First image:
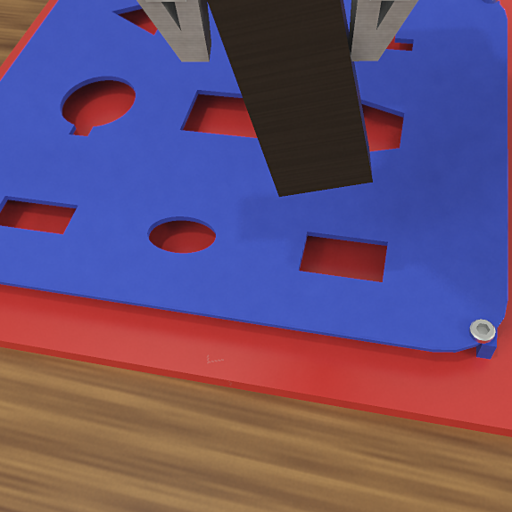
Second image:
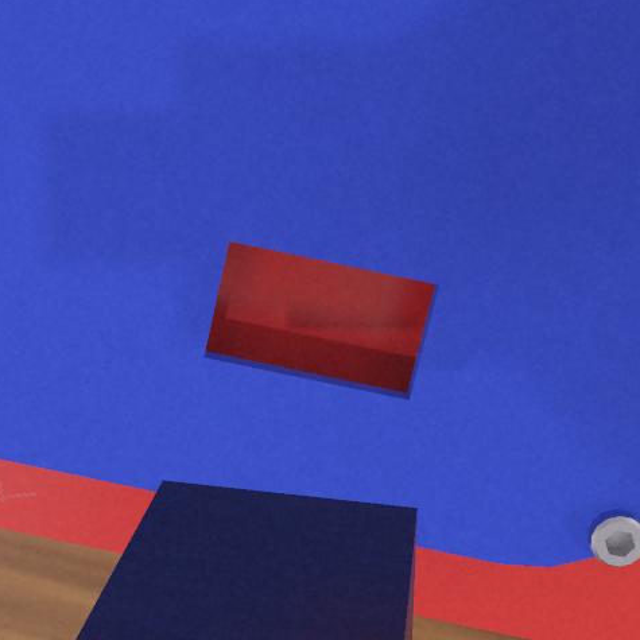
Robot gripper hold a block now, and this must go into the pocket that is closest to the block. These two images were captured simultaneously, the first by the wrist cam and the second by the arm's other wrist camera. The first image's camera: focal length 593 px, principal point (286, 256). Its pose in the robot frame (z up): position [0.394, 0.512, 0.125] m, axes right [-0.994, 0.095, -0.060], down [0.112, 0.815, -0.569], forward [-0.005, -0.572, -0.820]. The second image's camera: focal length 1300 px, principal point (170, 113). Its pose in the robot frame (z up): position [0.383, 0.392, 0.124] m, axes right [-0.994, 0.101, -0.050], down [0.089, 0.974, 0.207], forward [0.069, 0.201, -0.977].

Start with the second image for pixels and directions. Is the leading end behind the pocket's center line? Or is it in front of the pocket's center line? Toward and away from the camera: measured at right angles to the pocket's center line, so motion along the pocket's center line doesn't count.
behind
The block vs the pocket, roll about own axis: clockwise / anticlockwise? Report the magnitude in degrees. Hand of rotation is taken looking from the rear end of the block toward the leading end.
anticlockwise, 11 degrees
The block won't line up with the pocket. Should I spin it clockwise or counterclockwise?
Spin it 11° clockwise.
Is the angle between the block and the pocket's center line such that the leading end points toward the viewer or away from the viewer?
away
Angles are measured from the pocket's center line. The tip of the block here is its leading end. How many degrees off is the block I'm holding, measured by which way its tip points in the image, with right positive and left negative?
10°
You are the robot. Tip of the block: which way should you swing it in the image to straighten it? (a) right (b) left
b
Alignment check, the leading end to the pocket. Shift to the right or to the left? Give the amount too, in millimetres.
right, 4.7 mm
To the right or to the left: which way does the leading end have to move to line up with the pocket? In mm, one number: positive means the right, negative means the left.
4.7
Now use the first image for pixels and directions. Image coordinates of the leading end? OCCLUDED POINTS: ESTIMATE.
(325, 173)
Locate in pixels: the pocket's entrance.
(343, 256)
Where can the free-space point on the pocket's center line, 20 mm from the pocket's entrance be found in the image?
(345, 200)
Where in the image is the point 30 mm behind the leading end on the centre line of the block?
(286, 27)
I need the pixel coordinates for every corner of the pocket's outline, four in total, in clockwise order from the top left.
(307, 231), (387, 241), (382, 282), (298, 270)
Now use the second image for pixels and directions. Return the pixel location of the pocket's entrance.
(320, 321)
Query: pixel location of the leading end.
(286, 554)
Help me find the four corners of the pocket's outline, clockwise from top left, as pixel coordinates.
(229, 241), (439, 284), (409, 400), (203, 357)
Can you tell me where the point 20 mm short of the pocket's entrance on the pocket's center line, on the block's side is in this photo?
(336, 417)
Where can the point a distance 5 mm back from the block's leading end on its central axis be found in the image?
(275, 592)
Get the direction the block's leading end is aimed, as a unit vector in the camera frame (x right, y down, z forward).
[0.23, -0.15, 0.96]
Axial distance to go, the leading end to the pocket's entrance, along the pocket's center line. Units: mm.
32.6 mm
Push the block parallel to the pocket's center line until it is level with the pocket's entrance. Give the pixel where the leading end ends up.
(273, 362)
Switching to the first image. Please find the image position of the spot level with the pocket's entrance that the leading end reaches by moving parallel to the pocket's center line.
(325, 271)
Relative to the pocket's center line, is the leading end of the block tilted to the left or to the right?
right
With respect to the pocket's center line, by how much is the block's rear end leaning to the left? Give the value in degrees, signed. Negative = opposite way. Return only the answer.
10
